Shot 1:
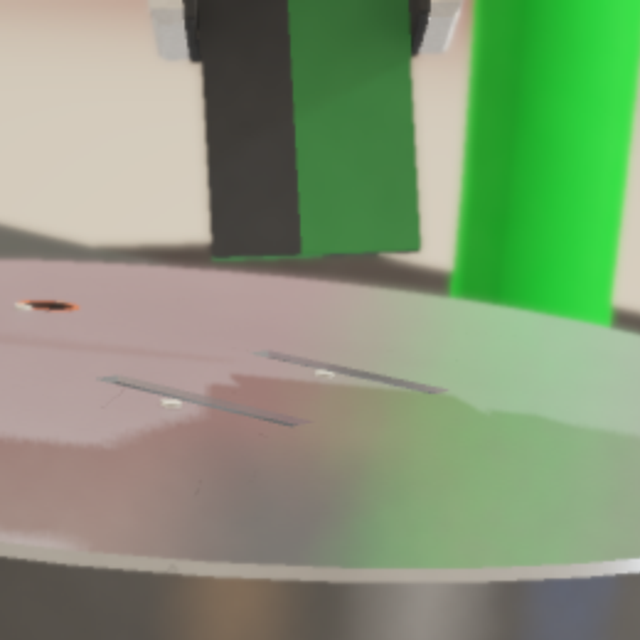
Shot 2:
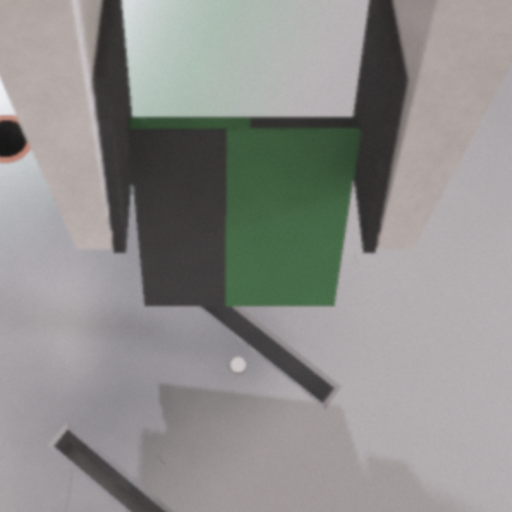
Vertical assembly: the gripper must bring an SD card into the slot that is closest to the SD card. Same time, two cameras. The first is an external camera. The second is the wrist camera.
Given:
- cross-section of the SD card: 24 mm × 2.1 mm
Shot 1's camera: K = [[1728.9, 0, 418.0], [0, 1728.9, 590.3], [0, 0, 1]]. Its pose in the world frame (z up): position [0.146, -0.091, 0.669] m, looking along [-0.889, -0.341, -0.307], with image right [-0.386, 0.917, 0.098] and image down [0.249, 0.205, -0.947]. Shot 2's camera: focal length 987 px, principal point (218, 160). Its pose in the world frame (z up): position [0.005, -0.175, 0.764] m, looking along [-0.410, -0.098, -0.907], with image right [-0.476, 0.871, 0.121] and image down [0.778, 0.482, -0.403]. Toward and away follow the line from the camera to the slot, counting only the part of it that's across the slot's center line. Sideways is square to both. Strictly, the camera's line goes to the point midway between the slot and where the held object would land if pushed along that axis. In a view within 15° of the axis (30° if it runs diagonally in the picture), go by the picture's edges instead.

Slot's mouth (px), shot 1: (347, 371)
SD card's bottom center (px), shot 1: (317, 256)
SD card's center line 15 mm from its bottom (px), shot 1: (309, 125)
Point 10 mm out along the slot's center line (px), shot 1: (355, 285)
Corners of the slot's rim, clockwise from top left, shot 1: (255, 353), (269, 351), (444, 389), (431, 392)
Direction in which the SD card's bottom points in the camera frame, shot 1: [0.06, 1.00, 0.00]
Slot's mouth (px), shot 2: (258, 338)
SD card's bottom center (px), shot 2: (239, 300)
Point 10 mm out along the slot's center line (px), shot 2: (270, 320)
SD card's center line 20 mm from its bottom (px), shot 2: (242, 198)
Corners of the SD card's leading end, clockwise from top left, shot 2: (145, 293), (333, 293), (334, 307), (144, 307)
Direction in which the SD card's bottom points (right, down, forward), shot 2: [0.00, 0.68, 0.73]
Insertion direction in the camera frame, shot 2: [-0.12, 0.40, 0.91]
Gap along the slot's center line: 12.7 mm
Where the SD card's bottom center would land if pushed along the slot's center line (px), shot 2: (226, 325)
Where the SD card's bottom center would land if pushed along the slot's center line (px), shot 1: (308, 365)
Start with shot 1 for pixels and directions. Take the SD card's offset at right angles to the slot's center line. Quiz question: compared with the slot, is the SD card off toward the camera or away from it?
Away from it
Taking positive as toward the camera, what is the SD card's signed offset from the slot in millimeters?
-1.4 mm
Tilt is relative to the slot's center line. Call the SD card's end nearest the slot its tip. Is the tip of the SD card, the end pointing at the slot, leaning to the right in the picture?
Yes
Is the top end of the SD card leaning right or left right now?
Left
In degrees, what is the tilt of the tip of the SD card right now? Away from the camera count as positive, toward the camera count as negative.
-19°
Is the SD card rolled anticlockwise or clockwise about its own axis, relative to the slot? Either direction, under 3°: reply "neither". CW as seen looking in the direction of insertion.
Anticlockwise
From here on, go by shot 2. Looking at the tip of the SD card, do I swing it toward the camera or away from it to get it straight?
Away
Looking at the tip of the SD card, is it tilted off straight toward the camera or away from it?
Toward
